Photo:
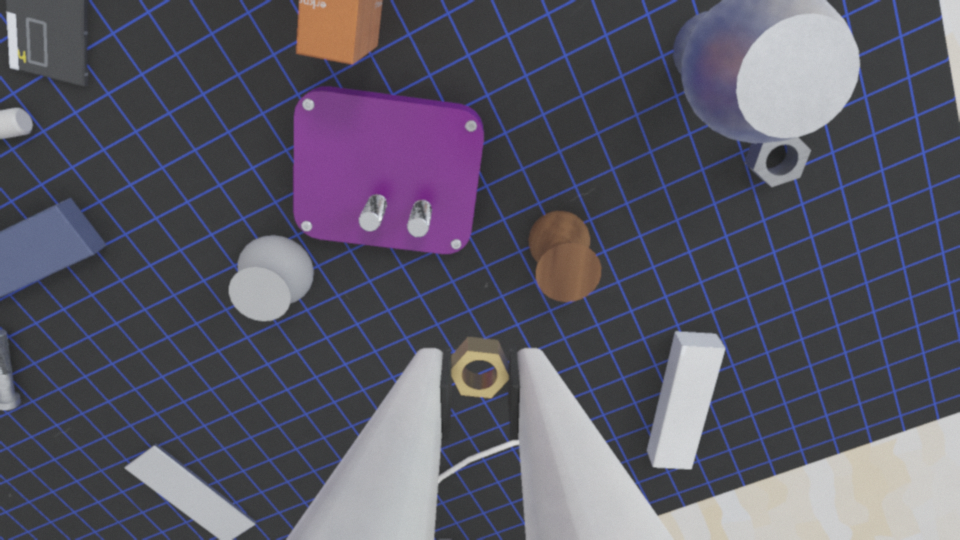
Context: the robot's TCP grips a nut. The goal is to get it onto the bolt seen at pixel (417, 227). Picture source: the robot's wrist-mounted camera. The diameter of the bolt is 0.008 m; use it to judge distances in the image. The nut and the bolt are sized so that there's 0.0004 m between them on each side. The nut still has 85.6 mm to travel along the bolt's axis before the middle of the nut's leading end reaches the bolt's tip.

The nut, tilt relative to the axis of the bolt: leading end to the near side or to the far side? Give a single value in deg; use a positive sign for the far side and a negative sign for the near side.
0
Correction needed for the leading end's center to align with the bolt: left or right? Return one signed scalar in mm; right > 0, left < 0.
-23.1
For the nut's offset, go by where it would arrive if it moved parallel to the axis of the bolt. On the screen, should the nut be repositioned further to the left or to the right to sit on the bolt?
It should be repositioned further to the left.
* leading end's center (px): (479, 359)
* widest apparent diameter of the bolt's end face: 21 px
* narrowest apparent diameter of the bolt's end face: 19 px
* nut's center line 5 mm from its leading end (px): (479, 370)
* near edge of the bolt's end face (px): (418, 218)
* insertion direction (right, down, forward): [0.00, -0.43, 0.90]
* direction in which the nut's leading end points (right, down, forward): [0.00, -0.43, 0.90]
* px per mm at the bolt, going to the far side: 2.5
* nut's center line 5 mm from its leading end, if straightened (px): (479, 370)
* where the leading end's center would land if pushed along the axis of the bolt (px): (479, 231)
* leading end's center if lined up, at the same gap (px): (387, 354)
